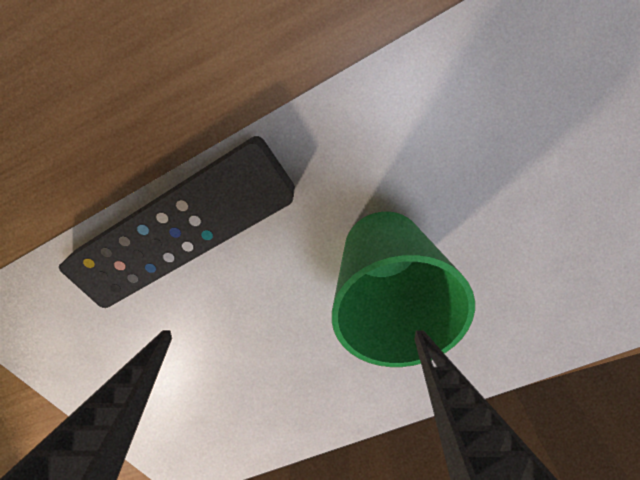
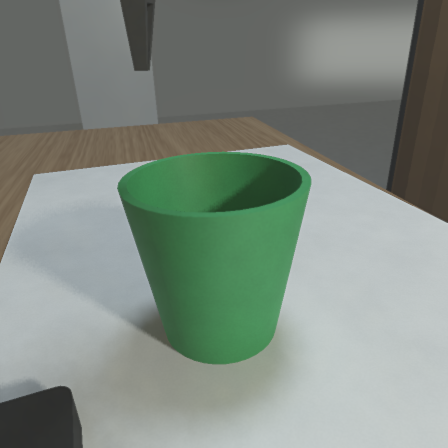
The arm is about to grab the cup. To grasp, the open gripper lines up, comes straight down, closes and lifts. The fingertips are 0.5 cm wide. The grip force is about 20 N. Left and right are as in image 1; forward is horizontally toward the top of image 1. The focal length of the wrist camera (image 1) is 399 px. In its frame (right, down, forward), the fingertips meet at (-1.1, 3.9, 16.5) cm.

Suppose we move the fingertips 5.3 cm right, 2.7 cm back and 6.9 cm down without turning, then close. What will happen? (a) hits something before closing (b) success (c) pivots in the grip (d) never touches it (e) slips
b

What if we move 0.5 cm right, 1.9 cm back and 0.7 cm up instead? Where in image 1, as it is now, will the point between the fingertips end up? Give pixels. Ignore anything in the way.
(307, 379)

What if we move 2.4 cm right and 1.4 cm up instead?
(353, 360)

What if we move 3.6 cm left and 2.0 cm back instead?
(213, 369)

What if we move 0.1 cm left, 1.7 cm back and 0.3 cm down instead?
(292, 359)
